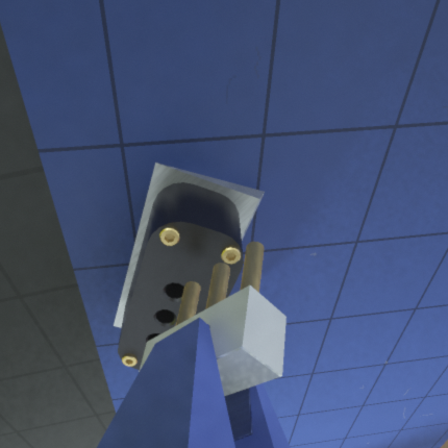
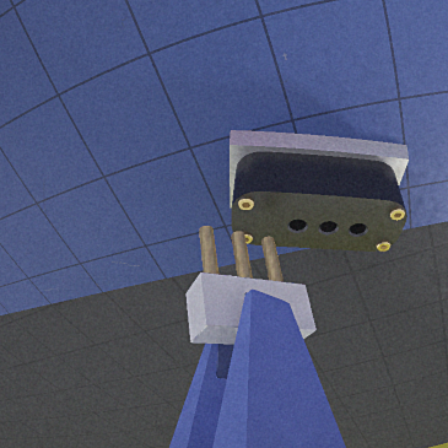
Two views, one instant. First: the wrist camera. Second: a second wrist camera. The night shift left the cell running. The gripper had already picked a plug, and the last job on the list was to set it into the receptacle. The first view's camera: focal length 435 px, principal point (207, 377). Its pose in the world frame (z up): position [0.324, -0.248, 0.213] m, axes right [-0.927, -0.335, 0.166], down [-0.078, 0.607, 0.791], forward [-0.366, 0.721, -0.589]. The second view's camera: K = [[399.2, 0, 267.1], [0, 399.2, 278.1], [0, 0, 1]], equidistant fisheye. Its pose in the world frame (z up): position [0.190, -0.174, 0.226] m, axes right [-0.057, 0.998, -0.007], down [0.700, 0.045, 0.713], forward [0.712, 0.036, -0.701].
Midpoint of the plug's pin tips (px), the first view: (221, 269)
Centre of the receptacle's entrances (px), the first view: (165, 318)
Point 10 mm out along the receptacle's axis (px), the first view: (163, 338)
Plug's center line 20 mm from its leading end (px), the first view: (211, 325)
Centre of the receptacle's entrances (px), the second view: (328, 228)
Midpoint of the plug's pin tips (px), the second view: (237, 235)
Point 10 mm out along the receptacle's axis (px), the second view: (330, 248)
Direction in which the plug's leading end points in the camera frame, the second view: [-0.18, -0.86, 0.48]
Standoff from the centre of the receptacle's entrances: 1.26 cm
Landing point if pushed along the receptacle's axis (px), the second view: (240, 209)
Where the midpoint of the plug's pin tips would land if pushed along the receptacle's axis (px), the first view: (220, 243)
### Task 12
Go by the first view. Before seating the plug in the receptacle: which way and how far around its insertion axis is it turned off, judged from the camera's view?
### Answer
clockwise 25.7°
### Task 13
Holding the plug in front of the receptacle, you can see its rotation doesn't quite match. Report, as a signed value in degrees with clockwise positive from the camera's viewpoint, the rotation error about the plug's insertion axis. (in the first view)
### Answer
+25.7 degrees
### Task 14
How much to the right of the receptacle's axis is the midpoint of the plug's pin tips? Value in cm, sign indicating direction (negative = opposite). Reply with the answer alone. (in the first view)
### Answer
+1.70
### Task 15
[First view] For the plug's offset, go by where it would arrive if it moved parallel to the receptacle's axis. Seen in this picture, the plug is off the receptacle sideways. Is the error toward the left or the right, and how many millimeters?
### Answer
Toward the right, 17.0 mm
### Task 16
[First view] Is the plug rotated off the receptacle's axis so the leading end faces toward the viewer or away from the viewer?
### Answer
Toward
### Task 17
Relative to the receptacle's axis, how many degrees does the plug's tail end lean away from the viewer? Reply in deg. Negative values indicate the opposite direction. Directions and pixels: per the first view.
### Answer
+9.5
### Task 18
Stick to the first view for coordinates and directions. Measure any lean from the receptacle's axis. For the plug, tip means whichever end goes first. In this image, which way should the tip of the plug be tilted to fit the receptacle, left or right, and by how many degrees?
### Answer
Left, 8.1 degrees
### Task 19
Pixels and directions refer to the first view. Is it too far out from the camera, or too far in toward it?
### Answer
Too far in toward the camera, 30.5 mm.
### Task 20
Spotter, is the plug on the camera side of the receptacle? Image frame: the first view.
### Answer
Yes
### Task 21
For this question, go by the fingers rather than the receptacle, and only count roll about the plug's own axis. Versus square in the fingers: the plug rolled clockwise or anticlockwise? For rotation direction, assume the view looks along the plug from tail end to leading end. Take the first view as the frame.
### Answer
Anticlockwise
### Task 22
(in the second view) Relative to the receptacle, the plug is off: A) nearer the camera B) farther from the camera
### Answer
A
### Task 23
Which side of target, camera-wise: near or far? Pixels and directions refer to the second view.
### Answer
Near.
